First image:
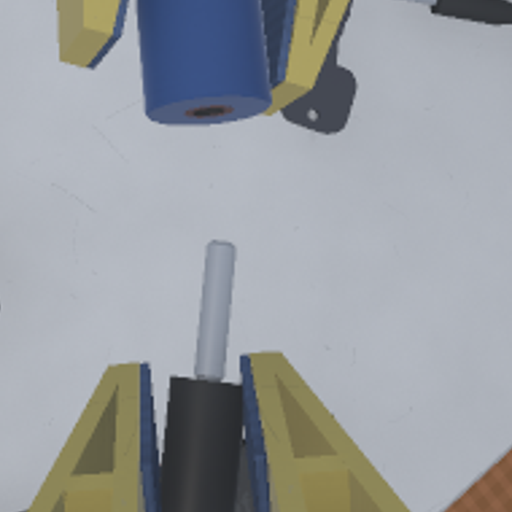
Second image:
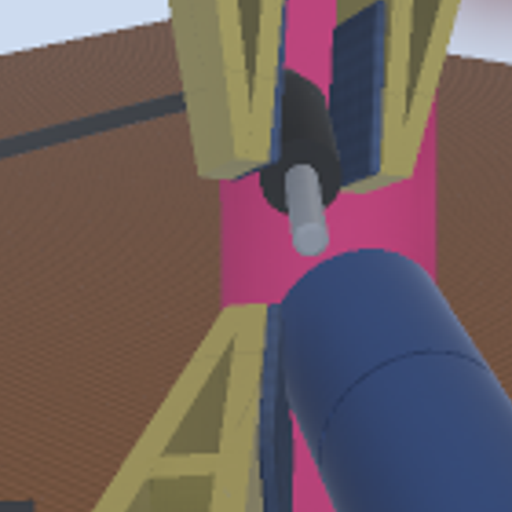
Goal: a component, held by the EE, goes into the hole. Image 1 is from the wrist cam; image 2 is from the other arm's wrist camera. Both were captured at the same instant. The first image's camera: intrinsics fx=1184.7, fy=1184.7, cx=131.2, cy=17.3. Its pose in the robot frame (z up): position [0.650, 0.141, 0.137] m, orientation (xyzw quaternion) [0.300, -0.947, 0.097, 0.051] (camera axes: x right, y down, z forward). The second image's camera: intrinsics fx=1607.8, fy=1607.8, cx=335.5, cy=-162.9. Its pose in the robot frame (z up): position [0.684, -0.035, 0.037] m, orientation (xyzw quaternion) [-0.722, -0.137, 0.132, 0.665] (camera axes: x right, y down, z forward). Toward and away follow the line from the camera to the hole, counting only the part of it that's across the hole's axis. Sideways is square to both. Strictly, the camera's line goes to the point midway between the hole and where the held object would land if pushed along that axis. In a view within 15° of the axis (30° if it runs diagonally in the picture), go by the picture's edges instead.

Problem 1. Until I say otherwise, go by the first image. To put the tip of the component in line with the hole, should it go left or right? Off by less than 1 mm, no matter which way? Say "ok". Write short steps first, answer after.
Tip at x=221, y=242, hole at x=208, y=111
Gap along the axis ≈ 18.1 mm
Pushed straight in, it lands at x=208, y=111
Its miss has a component of 0.1 px right
Scale that way ≈ 7.17 px/mm
Offset = 0.1 / 7.17 = 0.0 mm
Answer: ok

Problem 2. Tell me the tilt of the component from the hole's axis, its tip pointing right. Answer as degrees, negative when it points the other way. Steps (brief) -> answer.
Tip at x=221, y=242
30 mm back along its center line: x=199, y=477
If it were straight, that would be at x=245, y=479
The difference has a component of 46.0 px left
At about 7.84 px/mm, that's 46.0 / 7.84 = 5.9 mm
Its back end leans asin(5.9 / 30) = 11° that way, so its tip points right
Answer: 11

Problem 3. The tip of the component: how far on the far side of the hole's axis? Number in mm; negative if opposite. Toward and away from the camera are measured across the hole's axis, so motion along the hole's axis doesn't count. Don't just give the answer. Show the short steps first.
The first image: tip at x=221, y=242, hole at x=208, y=111
The second image: tip at x=310, y=242, hole at x=356, y=329
Let g be the gap along the axis, d the offset away from the first image's camera, and s the offset to the right in the first image
s ≈ 0.0 mm
In the first image it looks 17.6 mm out along the axis: 0.97 g + 0.22 d = 17.6
In the second image it looks 10.4 mm out along the axis: 0.57 g - 0.63 d + 0.53 s = 10.4
Solving: g = 18.2 mm, d = -0.1 mm
Answer: -0.1
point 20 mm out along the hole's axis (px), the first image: x=223, y=256
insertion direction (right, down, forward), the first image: [-0.08, -0.95, 0.31]
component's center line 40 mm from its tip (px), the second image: x=291, y=113
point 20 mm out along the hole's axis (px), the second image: x=306, y=234
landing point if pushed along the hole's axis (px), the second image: x=356, y=328

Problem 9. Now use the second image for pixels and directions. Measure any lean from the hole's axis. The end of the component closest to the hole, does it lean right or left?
It leans left.
